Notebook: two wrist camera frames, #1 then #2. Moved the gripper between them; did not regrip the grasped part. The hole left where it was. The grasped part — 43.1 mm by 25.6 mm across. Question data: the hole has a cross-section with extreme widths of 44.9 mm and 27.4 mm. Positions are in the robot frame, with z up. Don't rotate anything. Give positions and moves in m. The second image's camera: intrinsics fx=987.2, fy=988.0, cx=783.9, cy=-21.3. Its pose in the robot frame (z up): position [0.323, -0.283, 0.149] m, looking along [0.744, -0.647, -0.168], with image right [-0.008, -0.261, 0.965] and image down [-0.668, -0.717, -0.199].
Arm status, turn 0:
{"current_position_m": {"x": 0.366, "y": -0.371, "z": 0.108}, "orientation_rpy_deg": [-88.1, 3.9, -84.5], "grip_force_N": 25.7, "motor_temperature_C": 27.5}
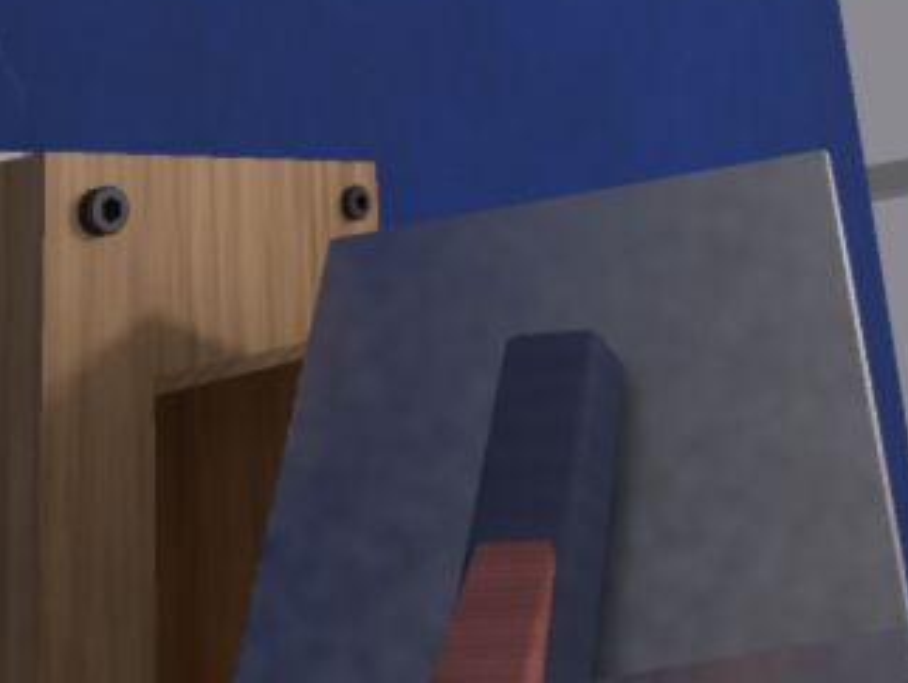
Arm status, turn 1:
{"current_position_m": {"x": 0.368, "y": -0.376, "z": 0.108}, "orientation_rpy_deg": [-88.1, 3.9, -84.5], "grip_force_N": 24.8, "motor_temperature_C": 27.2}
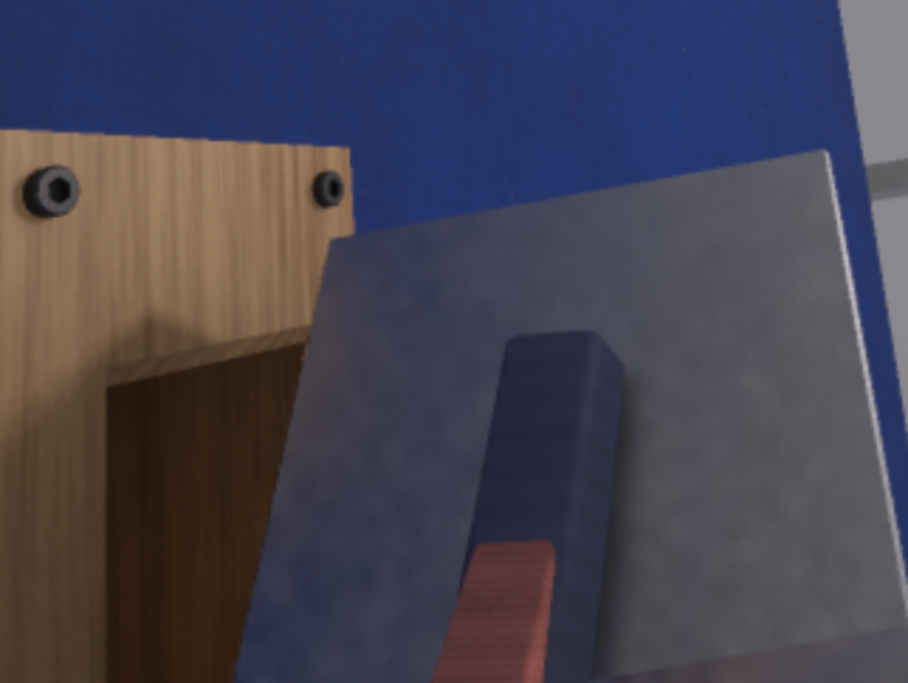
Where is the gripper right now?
{"x": 0.368, "y": -0.376, "z": 0.108}
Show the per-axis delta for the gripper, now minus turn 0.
{"x": 0.002, "y": -0.005, "z": 0.000}
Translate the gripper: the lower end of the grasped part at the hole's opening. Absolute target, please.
{"x": 0.361, "y": -0.381, "z": 0.095}
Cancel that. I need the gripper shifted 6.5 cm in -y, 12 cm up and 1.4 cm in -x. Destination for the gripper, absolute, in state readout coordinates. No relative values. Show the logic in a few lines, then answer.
Now at {"x": 0.368, "y": -0.376, "z": 0.108}
Move by {"x": -0.014, "y": -0.065, "z": 0.120}
x: 0.368 - 0.014 = 0.354
y: -0.376 - 0.065 = -0.441
z: 0.108 + 0.120 = 0.228
Final answer: {"x": 0.354, "y": -0.441, "z": 0.228}
